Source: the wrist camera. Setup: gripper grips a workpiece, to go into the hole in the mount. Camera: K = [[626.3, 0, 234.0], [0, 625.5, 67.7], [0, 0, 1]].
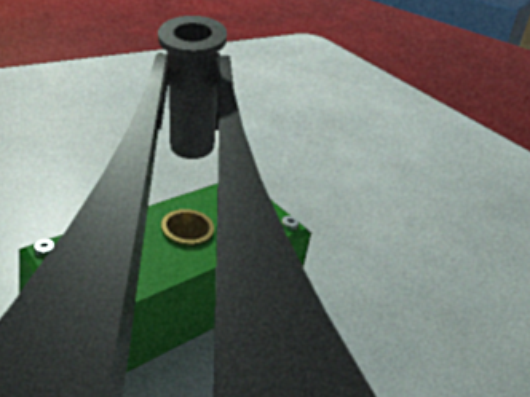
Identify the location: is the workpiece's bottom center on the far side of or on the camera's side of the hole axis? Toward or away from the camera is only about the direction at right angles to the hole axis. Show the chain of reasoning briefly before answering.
Bottom at [192, 144], hole at [187, 225]
Gap along the axis ≈ 44.0 mm
Pushed straight in, it lands at [174, 278]
Its miss has a component of 54.2 px towards the camera
Scale that way ≈ 2.23 px/mm
Offset = 54.2 / 2.23 = 24.3 mm
Answer: camera's side
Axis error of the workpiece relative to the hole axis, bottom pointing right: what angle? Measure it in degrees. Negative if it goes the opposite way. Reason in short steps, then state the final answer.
Bottom at [192, 144]
30 mm back along its center line: [192, 43]
If it were straight, that would be at [206, 35]
The difference has a component of 12.6 px left
At about 4.32 px/mm, that's 12.6 / 4.32 = 2.9 mm
Its back end leans asin(2.9 / 30) = 6° that way, so its bottom points right
Answer: 6
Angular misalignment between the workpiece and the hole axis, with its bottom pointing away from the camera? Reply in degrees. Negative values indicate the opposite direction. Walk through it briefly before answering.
If it were straight, the workpiece would be seen about 59° from end-on
It's seen about 50° from end-on
Its back end leans 59 - 50 = 9° towards the camera, so its bottom points away from the camera
Answer: 9
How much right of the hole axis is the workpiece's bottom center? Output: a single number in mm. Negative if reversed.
-1.8
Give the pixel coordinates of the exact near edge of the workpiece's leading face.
[190, 159]
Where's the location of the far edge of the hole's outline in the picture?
[189, 212]
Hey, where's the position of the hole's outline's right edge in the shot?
[209, 228]
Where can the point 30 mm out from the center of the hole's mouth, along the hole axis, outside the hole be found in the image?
[199, 144]
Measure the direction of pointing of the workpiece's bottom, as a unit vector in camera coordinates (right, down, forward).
[-0.04, 0.84, 0.54]
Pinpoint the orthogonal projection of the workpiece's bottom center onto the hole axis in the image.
[204, 102]
